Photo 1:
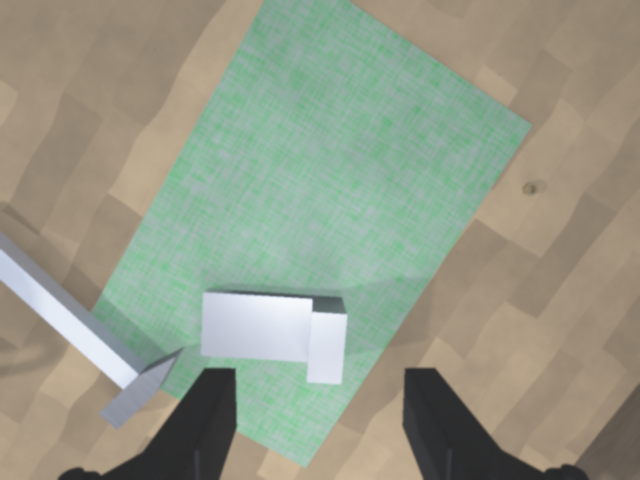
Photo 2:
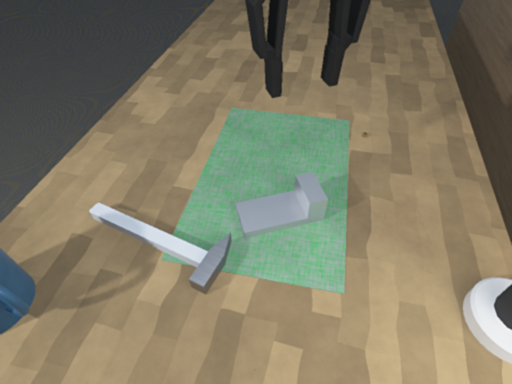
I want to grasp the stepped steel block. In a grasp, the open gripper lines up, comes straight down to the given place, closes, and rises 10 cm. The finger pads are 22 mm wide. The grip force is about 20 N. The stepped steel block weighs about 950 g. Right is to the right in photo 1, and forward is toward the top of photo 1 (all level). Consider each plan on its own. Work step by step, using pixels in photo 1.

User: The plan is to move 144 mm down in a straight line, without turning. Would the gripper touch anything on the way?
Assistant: Path of the gripper's tip: (320, 397) to (316, 288)
Height above the table: 172 mm to 28 mm
Nothing is in the way.
Answer: No.

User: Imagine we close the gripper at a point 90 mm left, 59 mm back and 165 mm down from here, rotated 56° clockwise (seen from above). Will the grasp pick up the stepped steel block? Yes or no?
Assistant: Open fingertips: (189, 323) and (229, 377)
Their height above the table: 7 mm
Way in: clear.
The fingers overlap it by 6 mm from their tips.
They meet a corner or a slope.
That's too steep for friction to hold.
Answer: No

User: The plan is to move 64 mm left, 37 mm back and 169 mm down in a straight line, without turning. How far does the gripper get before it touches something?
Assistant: Path of the gripper's tip: (320, 397) to (240, 323)
Height above the table: 172 mm to 3 mm
After 174 mm, a finger hits the stepped steel block at (205, 312).
Answer: About 174 mm
